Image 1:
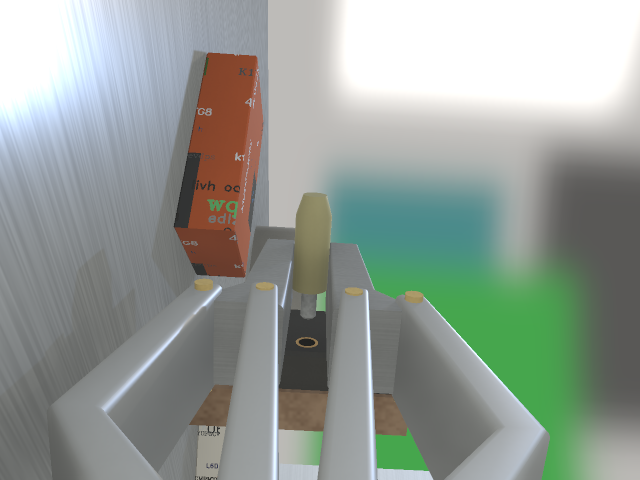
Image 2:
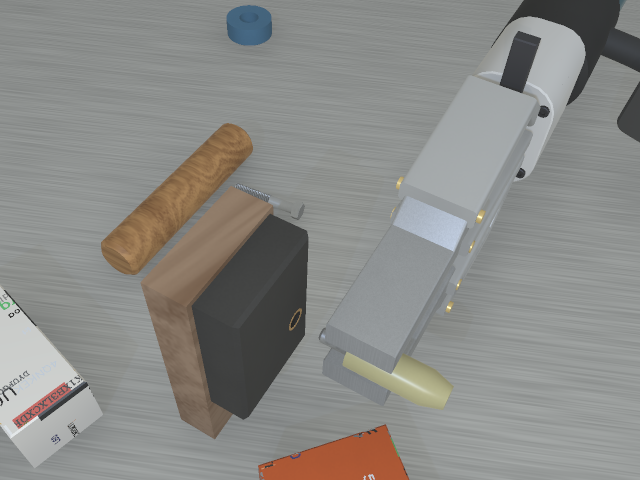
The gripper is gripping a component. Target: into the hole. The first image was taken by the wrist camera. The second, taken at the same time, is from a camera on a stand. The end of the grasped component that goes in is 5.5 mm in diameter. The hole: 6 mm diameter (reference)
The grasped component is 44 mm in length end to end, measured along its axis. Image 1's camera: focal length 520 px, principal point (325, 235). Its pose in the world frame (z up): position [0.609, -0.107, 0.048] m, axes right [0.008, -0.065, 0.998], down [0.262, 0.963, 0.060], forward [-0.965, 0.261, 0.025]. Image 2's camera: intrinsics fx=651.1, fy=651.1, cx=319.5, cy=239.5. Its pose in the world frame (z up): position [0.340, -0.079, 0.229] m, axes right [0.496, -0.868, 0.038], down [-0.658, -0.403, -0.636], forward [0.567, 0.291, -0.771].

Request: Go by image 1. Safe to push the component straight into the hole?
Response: Yes. It's lined up and straight, so guide it straight in.
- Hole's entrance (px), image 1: (306, 342)
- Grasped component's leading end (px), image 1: (307, 317)
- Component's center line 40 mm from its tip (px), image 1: (314, 206)
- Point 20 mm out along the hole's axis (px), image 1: (310, 290)
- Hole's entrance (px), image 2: (295, 319)
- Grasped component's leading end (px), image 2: (321, 333)
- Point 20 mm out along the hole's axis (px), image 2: (349, 347)
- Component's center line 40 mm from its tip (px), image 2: (436, 391)
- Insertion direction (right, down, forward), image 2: [-0.87, -0.40, 0.29]
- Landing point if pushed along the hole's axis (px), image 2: (295, 319)
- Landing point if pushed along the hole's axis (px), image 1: (306, 342)
